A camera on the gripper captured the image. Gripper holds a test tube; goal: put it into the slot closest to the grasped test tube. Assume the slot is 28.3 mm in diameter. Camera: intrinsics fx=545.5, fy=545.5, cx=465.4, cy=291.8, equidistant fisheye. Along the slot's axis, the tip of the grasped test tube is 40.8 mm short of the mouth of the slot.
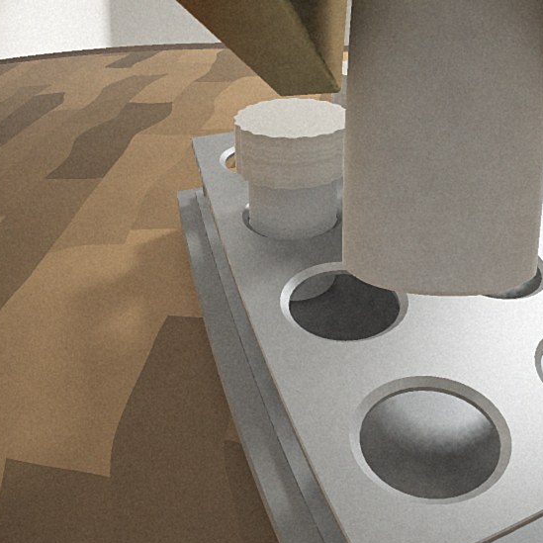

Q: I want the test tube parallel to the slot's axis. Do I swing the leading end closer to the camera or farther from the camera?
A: farther
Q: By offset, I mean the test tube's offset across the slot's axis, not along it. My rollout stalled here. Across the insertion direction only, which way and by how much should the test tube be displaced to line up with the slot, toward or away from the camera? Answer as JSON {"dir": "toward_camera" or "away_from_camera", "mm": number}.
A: {"dir": "away_from_camera", "mm": 3.0}
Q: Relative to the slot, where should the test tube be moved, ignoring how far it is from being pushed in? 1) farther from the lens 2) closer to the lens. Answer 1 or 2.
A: 1
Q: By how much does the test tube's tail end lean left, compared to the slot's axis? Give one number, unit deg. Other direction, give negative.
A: 6
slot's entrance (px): (431, 434)
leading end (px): (439, 269)
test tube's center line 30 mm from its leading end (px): (450, 56)
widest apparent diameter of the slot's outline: 143 px
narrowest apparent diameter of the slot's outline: 111 px
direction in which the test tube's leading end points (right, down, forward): [-0.06, 0.95, 0.29]
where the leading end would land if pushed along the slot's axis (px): (413, 443)
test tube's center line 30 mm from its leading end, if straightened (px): (473, 62)
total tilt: 20°
